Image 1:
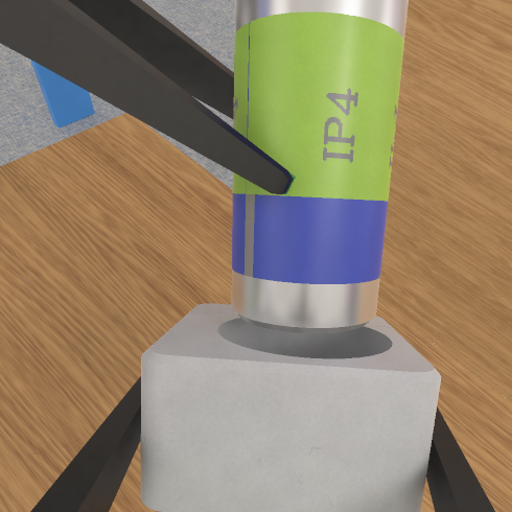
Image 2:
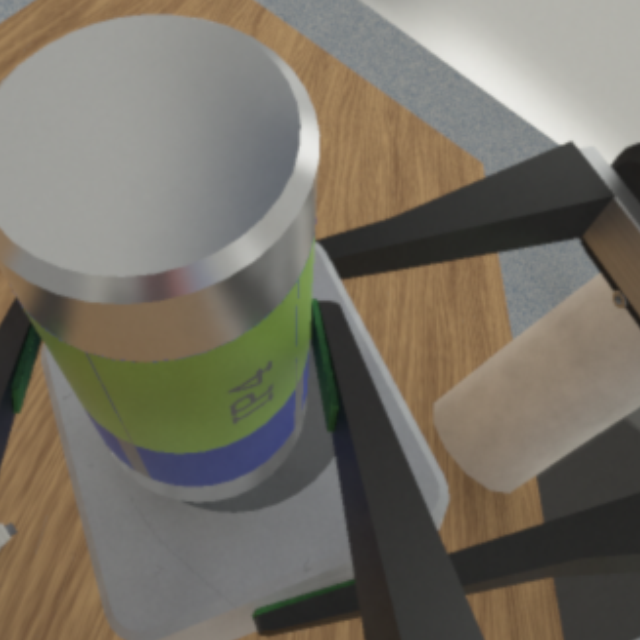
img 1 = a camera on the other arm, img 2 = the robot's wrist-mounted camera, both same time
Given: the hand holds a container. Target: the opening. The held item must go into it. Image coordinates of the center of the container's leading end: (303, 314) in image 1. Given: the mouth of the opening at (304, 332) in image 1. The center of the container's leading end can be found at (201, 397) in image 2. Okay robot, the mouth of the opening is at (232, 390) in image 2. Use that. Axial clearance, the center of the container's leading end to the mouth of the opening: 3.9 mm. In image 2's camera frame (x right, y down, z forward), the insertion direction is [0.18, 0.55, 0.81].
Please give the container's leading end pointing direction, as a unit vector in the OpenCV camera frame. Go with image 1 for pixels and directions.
[-0.05, 0.96, 0.27]

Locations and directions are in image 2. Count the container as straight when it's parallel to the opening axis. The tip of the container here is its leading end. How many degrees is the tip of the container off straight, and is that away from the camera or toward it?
2°, away from the camera

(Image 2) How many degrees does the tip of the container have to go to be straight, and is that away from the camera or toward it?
2°, toward the camera

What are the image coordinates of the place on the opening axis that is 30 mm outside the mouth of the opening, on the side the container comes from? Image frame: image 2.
(210, 326)

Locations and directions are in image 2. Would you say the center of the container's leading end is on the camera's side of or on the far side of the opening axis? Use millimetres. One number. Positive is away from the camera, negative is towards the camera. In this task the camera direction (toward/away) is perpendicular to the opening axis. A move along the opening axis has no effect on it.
-0.4

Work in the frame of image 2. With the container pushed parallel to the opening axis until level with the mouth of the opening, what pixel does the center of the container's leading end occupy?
(204, 404)

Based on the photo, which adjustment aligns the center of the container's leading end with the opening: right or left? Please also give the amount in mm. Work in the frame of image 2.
6.1 mm right

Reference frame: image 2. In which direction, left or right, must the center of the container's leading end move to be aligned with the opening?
right

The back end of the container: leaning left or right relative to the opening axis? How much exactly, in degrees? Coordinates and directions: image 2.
4° right

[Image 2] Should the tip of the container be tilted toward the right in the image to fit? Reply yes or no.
yes

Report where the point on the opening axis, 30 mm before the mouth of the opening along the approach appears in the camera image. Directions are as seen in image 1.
(314, 219)

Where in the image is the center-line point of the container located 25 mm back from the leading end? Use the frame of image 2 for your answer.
(188, 345)

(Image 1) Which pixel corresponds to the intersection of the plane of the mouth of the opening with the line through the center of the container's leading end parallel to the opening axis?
(302, 327)

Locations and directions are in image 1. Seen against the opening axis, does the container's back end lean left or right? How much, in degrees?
1° left
